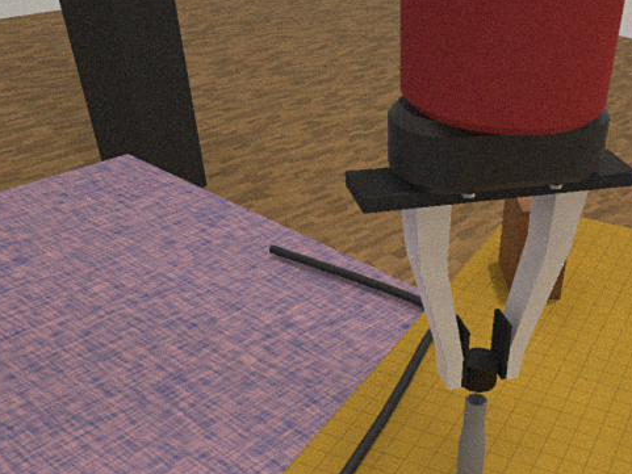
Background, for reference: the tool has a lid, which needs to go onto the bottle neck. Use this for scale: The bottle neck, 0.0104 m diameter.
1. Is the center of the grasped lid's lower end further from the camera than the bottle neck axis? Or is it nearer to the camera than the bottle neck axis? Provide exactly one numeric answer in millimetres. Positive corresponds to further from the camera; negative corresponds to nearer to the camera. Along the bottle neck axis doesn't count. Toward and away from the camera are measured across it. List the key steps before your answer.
Bottom at (477, 381), bottle neck at (476, 399)
Gap along the axis ≈ 11.2 mm
Pushed straight on, it lands at (475, 400)
Its miss has a component of 0.8 px nearer to the camera
Scale that way ≈ 1.33 px/mm
Offset = 0.8 / 1.33 = 0.6 mm
Answer: -0.6
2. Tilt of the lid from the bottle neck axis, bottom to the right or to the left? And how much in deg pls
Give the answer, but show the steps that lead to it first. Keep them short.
Bottom at (477, 381)
10 mm back along its center line: (479, 363)
If it were straight, that would be at (479, 363)
The difference has a component of 0.0 px to the right
At about 2.24 px/mm, that's 0.0 / 2.24 = 0.0 mm
Its tail end leans asin(0.0 / 10) = 0° that way
Answer: 0 degrees
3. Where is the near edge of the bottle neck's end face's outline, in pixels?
(475, 406)
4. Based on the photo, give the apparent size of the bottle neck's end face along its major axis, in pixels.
22
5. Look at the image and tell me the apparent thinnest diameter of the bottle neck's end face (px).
14
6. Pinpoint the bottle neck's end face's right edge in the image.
(487, 400)
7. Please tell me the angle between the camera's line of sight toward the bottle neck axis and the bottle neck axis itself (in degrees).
52
